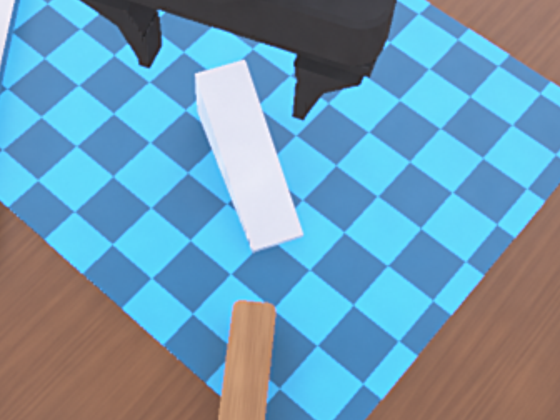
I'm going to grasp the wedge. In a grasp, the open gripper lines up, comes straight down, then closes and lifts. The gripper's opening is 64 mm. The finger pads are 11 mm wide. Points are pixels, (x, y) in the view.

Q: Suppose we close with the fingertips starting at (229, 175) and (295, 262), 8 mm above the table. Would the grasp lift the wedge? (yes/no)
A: no
